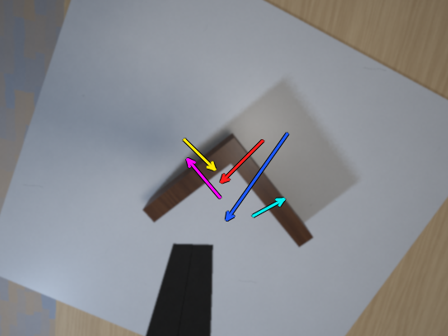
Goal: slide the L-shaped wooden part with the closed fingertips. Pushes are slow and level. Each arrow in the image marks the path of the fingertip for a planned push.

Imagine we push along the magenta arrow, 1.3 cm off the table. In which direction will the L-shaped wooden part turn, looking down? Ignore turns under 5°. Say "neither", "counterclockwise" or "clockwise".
clockwise
